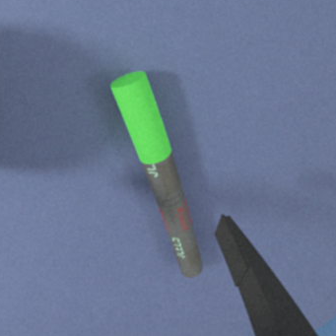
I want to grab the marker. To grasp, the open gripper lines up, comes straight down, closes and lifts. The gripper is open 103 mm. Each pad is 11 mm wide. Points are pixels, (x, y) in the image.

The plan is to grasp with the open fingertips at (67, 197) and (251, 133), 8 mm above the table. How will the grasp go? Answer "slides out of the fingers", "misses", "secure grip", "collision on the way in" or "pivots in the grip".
secure grip
